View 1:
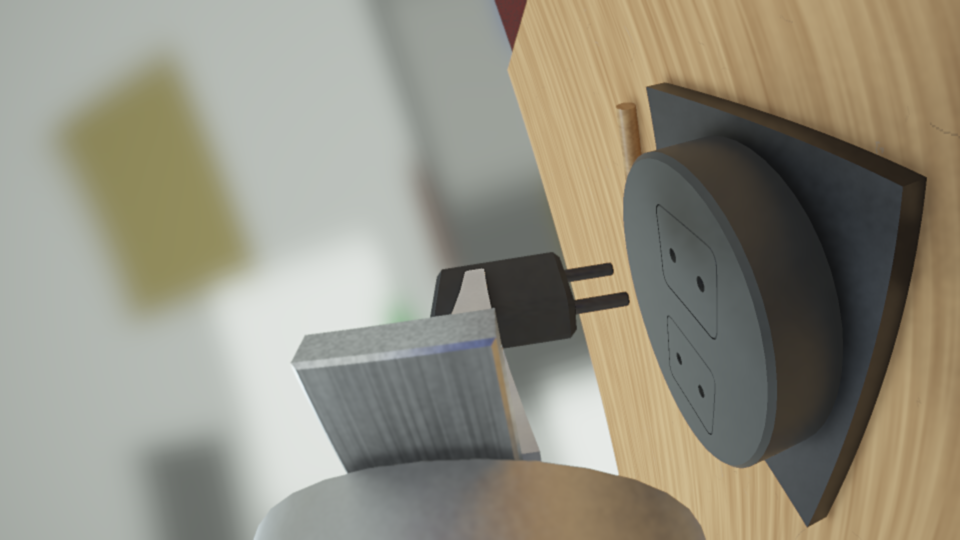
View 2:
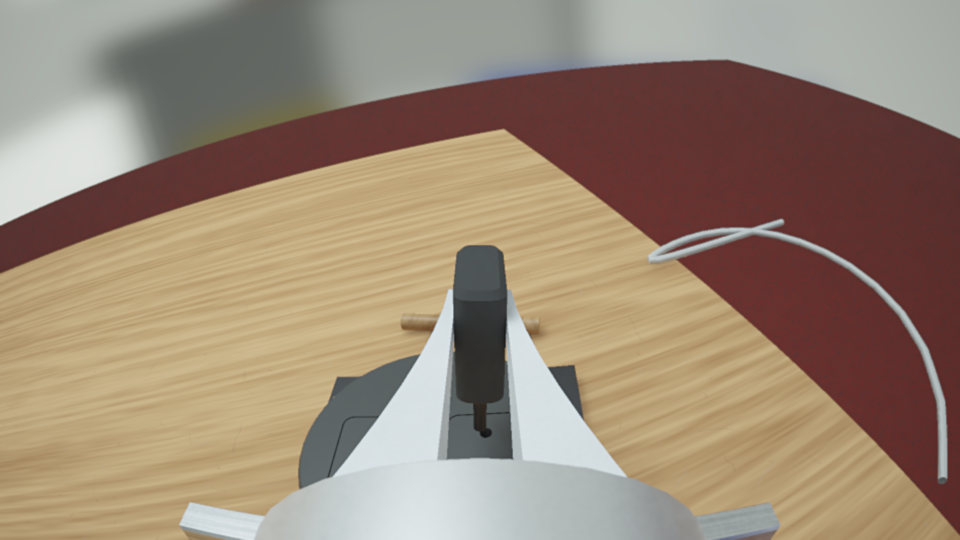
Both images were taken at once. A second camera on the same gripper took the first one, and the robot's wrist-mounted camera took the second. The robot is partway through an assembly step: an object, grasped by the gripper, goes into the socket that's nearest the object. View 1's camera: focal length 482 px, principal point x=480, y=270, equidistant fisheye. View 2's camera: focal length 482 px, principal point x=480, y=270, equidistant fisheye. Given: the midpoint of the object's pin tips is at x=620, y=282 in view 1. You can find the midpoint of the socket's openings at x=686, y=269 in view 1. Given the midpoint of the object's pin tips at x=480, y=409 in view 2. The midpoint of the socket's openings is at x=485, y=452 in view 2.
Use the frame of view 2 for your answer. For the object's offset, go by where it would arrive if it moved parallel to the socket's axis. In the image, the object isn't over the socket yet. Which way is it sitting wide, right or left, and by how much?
Right, 1 mm
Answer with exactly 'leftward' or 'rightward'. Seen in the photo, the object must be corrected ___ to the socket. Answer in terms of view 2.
leftward
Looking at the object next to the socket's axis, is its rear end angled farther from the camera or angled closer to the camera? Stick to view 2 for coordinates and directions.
Farther
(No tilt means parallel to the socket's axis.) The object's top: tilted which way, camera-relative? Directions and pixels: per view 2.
Away from the camera.
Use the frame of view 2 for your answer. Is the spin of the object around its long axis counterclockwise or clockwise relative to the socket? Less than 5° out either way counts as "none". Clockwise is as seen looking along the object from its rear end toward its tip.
none
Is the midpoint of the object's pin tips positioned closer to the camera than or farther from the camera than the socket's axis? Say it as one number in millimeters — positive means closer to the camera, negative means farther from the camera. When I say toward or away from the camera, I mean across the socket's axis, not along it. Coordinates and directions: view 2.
-4
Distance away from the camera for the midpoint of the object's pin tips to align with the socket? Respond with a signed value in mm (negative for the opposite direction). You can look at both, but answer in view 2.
-4
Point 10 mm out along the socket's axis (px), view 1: x=657, y=278
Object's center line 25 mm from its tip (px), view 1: x=539, y=295
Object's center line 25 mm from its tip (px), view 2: x=480, y=353
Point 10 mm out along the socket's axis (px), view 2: x=482, y=436
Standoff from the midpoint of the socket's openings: 21 mm
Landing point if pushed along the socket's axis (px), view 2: x=485, y=443
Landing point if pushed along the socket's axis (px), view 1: x=680, y=262
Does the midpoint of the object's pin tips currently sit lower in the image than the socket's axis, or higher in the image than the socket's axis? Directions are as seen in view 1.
Higher
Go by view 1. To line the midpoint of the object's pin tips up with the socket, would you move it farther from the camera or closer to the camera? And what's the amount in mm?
3 mm closer
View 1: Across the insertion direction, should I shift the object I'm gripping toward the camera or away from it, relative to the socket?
I should shift it toward the camera.
